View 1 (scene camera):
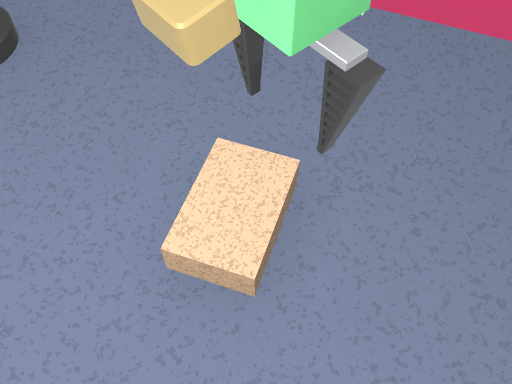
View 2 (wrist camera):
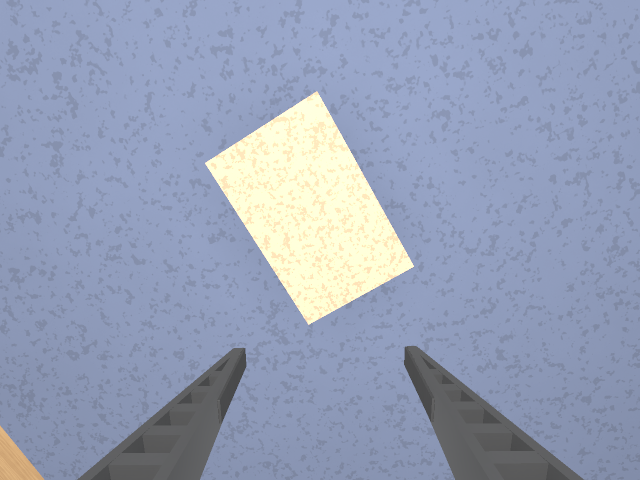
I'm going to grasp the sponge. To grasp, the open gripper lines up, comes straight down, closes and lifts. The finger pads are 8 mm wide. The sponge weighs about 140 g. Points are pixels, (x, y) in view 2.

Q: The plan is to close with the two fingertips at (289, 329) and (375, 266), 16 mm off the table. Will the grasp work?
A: No
